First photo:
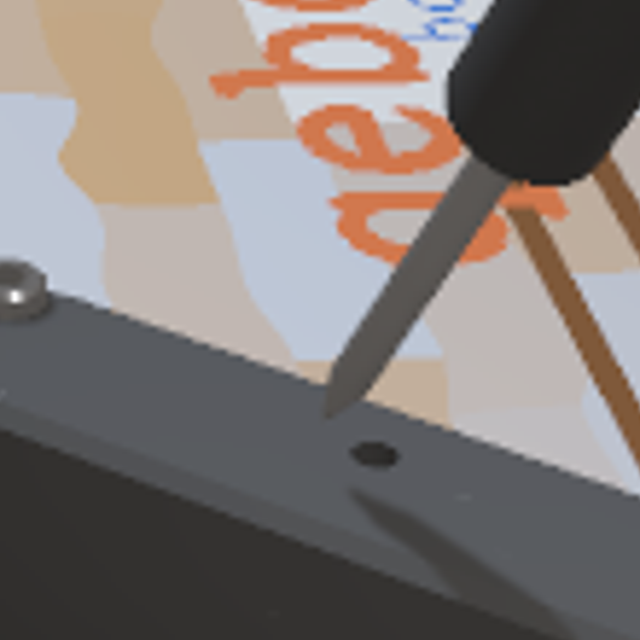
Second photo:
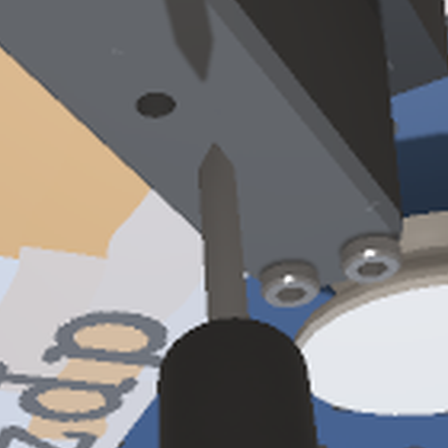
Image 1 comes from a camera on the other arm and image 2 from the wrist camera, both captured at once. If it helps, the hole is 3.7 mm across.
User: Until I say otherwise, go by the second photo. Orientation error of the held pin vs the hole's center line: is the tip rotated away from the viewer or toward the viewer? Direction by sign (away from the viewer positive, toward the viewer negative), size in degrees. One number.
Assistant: 29
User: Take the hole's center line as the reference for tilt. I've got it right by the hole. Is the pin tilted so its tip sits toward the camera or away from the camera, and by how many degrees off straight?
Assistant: Tip away from the camera, 29°
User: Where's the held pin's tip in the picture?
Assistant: (214, 145)
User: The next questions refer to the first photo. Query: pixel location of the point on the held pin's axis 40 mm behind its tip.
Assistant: (560, 63)
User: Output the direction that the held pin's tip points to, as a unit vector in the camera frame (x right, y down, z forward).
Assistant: [-0.24, 0.42, 0.87]
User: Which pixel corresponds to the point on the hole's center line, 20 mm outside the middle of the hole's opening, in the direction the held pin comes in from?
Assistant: (408, 207)
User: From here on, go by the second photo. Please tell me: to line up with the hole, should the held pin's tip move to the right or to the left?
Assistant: Left
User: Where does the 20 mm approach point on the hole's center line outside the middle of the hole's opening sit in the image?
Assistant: (168, 308)
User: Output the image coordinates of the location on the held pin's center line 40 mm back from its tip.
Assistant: (236, 425)
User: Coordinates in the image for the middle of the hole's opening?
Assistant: (155, 105)
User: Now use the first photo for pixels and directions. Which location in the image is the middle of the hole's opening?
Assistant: (375, 455)
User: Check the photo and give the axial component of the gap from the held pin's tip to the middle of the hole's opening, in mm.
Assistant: 4.5 mm
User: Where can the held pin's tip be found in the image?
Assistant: (324, 417)
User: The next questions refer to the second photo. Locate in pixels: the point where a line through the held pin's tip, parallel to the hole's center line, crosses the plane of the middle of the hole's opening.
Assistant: (211, 101)
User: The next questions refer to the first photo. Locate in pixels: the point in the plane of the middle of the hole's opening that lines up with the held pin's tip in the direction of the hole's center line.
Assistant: (318, 471)
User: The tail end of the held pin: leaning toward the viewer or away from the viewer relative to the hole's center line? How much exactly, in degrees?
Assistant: Toward, 23 degrees
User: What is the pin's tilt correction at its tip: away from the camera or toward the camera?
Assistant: The tip needs 23° toward the camera.
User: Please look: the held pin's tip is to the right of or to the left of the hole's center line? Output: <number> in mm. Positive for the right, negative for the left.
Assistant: -4.0
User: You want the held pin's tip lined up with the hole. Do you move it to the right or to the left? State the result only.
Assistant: Right
